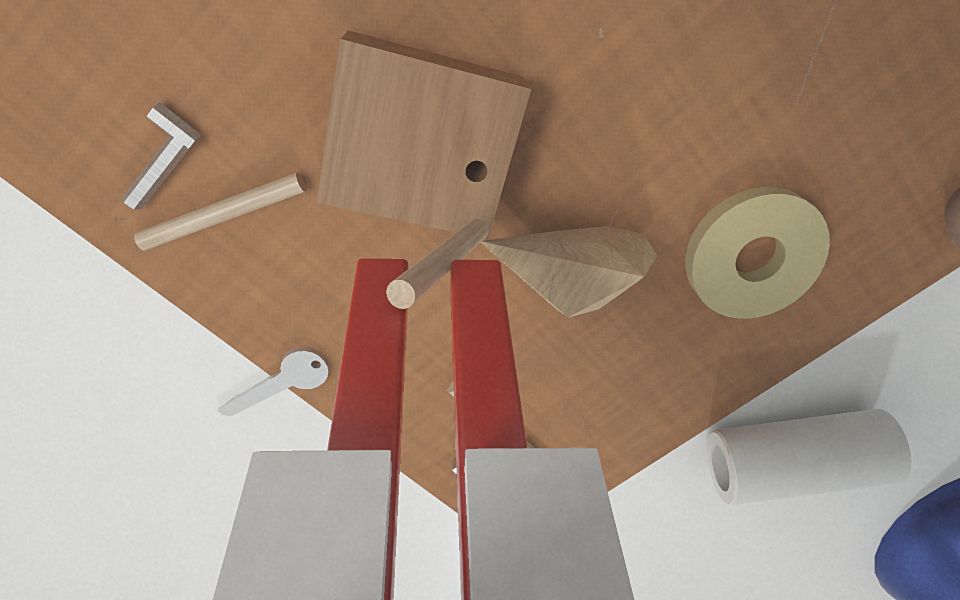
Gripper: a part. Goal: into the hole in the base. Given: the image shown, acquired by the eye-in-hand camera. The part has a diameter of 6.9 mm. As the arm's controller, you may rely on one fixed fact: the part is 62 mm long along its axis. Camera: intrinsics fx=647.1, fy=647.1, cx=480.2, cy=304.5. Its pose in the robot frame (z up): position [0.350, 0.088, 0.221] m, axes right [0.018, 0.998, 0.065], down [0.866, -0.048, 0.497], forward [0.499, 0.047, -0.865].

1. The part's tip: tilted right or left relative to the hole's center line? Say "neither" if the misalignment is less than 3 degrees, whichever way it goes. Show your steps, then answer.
Tip at (477, 229)
50 mm back along its center line: (420, 278)
If it were straight, that would be at (490, 310)
The difference has a component of 63.1 px left
At about 4.09 px/mm, that's 63.1 / 4.09 = 15.4 mm
Its rear end leans asin(15.4 / 50) = 18° that way, so its tip points right
Final answer: right
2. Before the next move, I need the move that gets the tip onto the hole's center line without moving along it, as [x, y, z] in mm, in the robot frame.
[-13.8, 0.8, 0.0]
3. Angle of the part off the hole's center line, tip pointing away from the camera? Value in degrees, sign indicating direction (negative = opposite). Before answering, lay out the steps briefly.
Tip at (477, 229)
50 mm back along its center line: (420, 278)
If it were straight, that would be at (490, 310)
The difference has a component of 36.8 px toward the camera
At about 3.59 px/mm, that's 36.8 / 3.59 = 10.3 mm
Its rear end leans asin(10.3 / 50) = 12° that way, so its tip points away from the camera
Final answer: 12
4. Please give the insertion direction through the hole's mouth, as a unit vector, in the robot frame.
[0.00, 0.00, -1.00]
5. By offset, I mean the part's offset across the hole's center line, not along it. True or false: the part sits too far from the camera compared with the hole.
True
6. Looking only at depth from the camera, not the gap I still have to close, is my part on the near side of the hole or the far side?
It's on the far side.
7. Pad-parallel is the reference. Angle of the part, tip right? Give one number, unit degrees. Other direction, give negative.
20
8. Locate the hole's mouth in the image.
(476, 171)
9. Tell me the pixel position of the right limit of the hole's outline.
(487, 169)
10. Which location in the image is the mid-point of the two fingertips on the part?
(429, 271)
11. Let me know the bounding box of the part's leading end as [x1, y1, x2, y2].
[467, 219, 488, 240]
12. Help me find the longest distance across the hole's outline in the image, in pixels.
22
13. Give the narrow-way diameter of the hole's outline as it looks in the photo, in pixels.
21
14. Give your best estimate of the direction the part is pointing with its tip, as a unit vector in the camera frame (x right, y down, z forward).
[0.28, -0.34, 0.90]
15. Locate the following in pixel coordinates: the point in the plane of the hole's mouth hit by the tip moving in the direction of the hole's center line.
(474, 211)
